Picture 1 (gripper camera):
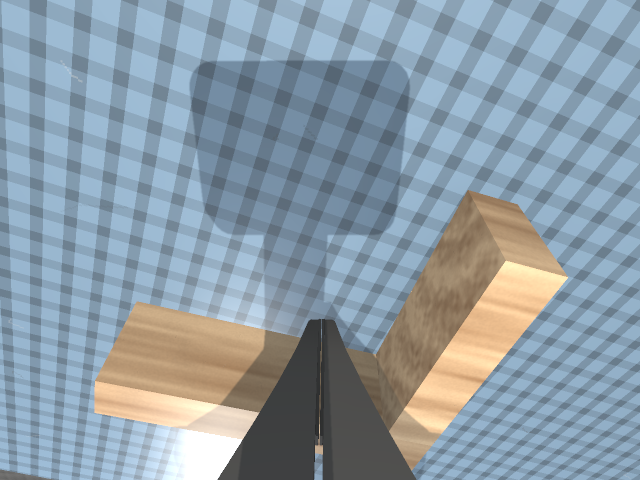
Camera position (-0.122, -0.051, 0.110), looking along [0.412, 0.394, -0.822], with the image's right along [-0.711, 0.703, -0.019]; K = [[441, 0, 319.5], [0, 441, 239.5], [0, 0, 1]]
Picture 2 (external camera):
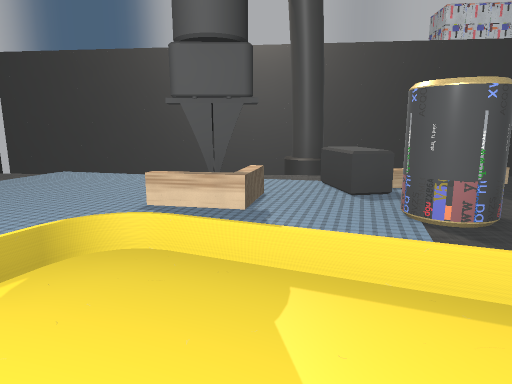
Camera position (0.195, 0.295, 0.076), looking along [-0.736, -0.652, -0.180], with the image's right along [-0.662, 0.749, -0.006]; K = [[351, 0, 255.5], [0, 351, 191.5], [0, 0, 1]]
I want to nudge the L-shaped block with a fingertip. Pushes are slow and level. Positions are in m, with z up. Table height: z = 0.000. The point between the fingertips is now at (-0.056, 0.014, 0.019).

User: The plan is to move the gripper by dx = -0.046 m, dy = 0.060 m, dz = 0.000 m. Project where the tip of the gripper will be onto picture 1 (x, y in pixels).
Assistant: (573, 351)

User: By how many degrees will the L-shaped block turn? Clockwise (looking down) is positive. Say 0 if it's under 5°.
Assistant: 23
